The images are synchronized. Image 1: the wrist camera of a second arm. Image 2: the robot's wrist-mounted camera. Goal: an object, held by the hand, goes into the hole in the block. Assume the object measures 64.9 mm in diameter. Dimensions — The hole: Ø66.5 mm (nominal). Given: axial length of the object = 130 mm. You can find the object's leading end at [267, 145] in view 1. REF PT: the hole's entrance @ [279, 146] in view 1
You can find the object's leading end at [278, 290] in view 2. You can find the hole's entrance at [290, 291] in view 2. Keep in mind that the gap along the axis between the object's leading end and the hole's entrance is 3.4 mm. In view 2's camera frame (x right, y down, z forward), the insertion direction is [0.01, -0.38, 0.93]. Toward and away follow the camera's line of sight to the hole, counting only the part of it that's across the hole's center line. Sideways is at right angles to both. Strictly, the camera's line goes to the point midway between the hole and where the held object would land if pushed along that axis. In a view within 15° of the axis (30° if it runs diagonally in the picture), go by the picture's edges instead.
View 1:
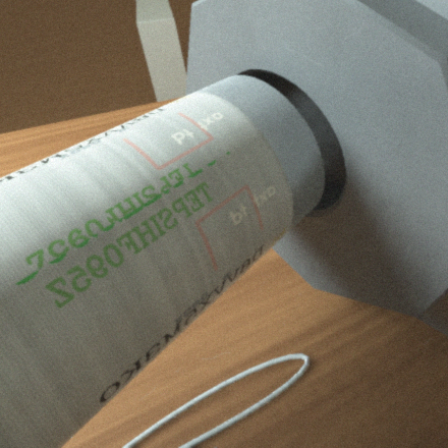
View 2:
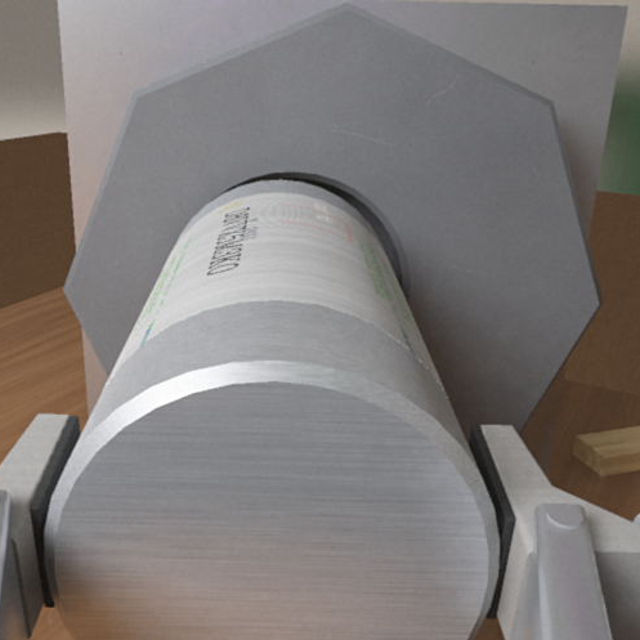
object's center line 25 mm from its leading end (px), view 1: [218, 177]
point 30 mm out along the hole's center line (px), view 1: [221, 186]
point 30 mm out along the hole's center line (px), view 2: [291, 327]
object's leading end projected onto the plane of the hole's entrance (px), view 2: [278, 287]
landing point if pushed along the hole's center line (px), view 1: [272, 141]
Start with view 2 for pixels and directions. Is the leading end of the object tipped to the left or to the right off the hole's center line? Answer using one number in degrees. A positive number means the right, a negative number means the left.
0
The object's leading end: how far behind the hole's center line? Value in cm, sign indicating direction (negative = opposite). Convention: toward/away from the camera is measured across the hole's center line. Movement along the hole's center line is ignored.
-0.1
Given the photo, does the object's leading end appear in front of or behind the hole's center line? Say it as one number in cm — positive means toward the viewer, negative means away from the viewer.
0.1
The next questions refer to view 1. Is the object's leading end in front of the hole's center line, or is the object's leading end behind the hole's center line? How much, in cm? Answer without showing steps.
behind, 0.2 cm
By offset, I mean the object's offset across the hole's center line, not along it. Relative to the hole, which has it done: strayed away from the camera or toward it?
away
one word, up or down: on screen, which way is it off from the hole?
up
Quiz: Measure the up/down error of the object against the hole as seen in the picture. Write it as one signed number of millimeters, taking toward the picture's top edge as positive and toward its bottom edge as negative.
+3 mm
